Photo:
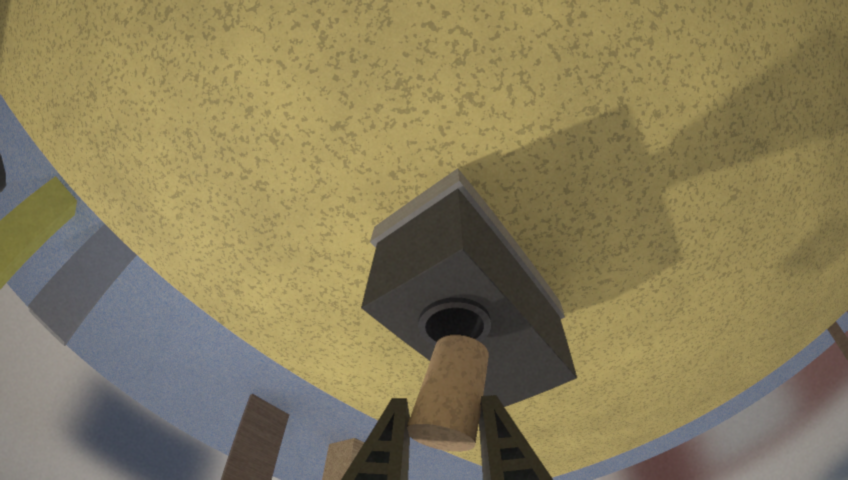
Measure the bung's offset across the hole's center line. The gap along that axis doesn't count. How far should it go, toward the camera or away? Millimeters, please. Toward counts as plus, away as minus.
+4.4 mm
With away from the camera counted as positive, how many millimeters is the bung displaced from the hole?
4.4 mm
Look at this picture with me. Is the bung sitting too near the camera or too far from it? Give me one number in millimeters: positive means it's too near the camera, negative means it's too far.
-4.4 mm
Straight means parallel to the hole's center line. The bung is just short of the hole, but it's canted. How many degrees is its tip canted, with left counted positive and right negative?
-12°
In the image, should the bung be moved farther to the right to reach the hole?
No
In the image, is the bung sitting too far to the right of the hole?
Yes
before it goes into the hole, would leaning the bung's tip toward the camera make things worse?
yes
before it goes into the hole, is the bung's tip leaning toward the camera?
yes
